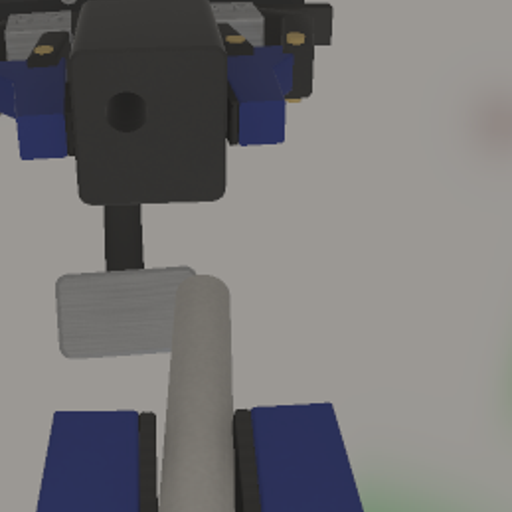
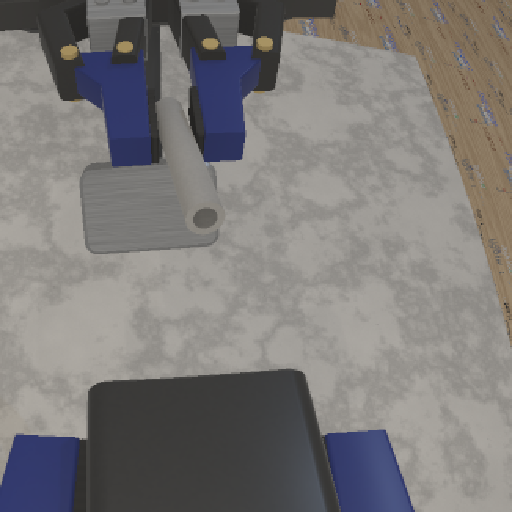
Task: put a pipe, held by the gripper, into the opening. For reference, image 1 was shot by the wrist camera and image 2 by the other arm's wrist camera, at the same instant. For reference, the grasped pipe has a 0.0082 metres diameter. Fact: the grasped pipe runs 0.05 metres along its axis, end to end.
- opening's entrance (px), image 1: x=126, y=112
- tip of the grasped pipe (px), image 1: x=202, y=297
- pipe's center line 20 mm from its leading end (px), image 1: x=200, y=384
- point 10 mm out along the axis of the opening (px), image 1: x=126, y=134
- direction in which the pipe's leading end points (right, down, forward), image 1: [0.08, -0.40, 0.91]
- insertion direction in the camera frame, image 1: [-0.01, -0.44, 0.90]
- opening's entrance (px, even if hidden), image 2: x=165, y=451
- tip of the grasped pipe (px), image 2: x=205, y=218
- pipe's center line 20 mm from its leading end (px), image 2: x=187, y=167
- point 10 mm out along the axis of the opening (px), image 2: x=161, y=401
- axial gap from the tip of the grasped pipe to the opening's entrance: 46.8 mm
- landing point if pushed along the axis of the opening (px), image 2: x=241, y=413
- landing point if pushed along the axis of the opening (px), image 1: x=185, y=156
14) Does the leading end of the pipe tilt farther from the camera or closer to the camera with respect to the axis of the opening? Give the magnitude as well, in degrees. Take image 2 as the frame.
2 deg closer
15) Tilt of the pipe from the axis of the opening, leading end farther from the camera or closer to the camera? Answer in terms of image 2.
closer
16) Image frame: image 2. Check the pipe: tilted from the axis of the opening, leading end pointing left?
no
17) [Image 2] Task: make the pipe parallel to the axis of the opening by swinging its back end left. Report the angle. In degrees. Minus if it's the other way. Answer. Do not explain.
-5
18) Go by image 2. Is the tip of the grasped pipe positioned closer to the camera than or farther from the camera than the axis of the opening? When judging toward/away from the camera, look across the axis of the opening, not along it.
closer
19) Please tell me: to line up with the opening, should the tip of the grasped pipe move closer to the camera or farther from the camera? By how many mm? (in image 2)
8.8 mm farther
